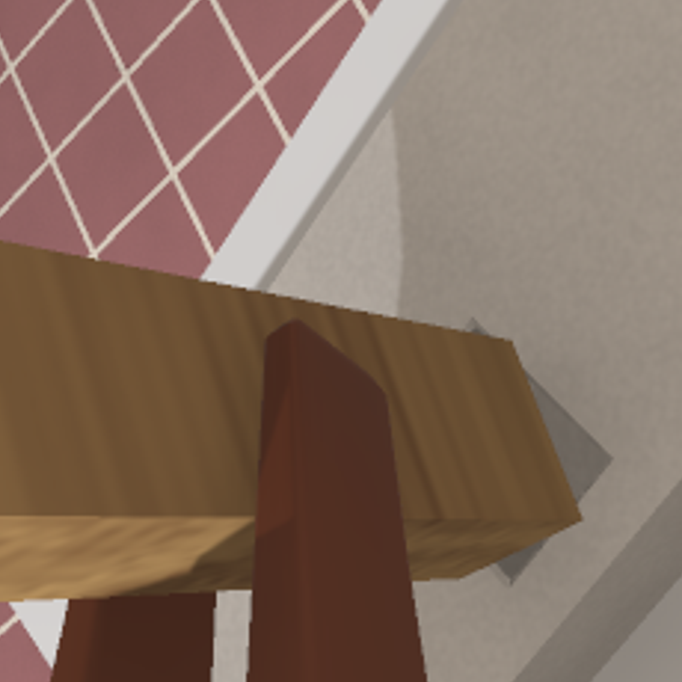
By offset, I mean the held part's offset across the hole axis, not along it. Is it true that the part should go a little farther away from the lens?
Yes
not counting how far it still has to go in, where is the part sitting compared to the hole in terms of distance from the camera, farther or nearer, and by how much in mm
nearer, 0.9 mm
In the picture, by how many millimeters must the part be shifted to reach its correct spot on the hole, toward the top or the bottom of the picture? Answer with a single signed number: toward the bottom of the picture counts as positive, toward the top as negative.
-0.7 mm
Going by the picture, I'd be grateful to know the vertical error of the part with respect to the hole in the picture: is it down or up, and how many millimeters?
Down, 0.7 mm
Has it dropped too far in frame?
Yes
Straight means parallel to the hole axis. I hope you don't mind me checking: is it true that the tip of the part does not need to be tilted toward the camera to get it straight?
No
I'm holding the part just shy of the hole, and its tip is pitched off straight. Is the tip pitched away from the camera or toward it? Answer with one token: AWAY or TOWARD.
AWAY
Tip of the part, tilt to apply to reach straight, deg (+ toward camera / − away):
2.3°
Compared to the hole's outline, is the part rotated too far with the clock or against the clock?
with
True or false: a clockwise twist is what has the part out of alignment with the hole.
True
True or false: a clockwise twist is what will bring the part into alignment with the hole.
False
